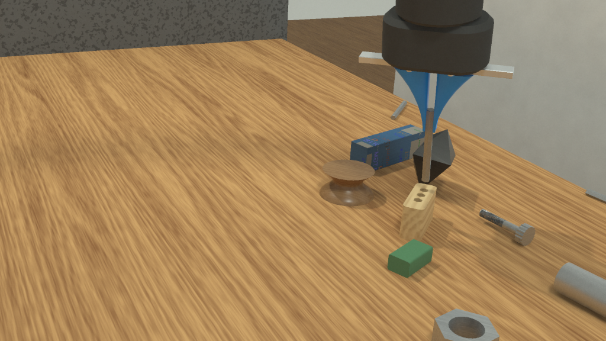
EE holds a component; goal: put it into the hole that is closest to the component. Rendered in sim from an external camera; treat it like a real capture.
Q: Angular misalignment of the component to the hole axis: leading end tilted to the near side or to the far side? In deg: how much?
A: 9° to the far side
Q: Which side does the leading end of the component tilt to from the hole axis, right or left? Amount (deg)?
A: 3° right
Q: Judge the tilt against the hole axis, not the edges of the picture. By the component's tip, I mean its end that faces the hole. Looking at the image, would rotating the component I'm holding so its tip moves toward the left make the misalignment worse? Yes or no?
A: No
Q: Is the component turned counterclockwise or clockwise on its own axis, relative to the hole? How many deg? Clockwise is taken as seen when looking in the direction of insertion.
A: Hard to tell from this view: somewhere between 40° clockwise and 16° counterclockwise. A closer look or another angle would help.
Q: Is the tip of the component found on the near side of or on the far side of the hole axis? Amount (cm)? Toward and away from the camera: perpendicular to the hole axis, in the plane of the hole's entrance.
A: Hard to tell from this view: somewhere between 0.00 cm and 1.00 cm to the far side. I'd look again from closer, or from another side.
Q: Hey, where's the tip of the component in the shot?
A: (425, 180)
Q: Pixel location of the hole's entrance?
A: (423, 190)
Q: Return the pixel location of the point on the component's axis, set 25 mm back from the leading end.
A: (427, 157)
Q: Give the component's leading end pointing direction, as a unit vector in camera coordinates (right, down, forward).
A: [0.03, 0.85, 0.53]
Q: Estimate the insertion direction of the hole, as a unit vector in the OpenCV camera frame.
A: [-0.05, 0.92, 0.40]
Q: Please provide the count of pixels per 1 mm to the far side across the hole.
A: 0.4
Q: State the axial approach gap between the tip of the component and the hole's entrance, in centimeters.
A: 0.93
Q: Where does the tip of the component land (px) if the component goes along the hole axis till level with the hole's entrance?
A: (424, 189)
